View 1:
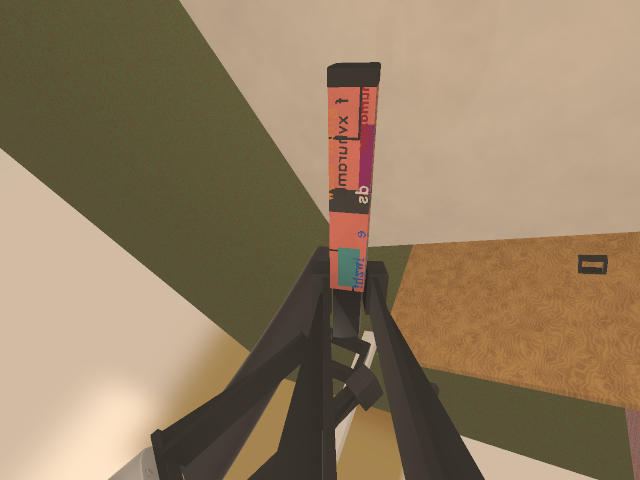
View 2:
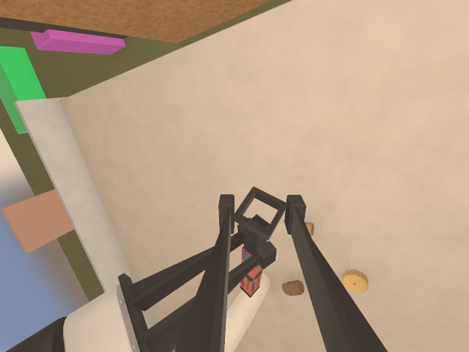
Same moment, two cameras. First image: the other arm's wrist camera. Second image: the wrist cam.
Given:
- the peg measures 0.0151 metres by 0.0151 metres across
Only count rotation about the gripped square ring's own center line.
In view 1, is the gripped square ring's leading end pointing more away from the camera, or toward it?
toward
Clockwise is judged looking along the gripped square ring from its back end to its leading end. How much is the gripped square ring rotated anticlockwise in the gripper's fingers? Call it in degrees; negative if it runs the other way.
-31
